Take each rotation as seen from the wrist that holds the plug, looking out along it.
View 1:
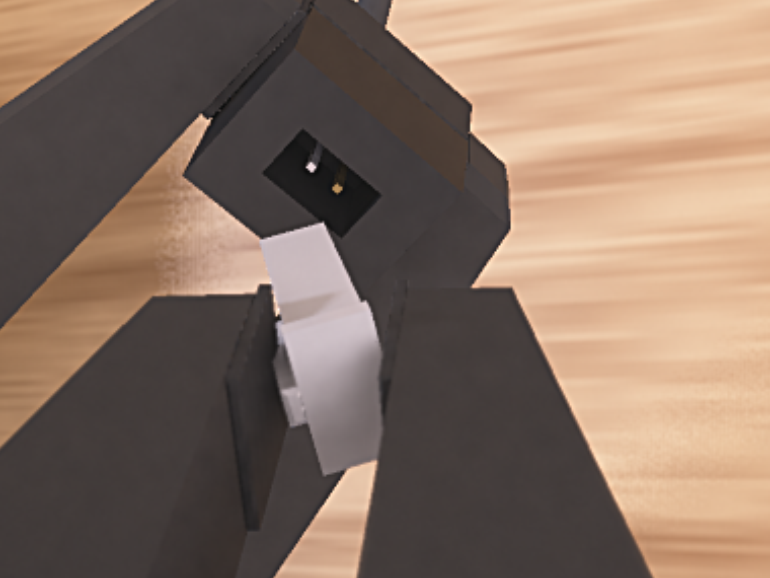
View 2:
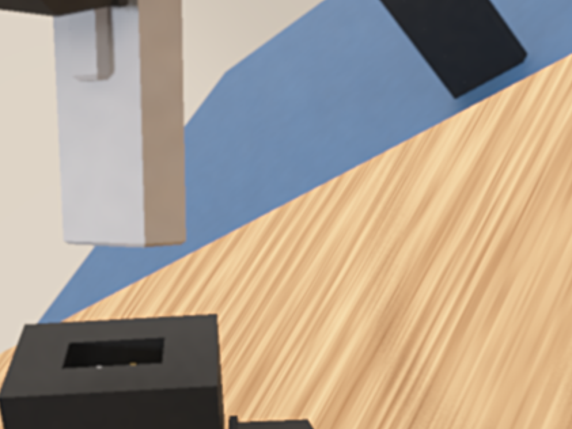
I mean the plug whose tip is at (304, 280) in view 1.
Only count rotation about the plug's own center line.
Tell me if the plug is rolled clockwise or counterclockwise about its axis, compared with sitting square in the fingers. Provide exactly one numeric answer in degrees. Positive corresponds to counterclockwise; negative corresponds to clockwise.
11
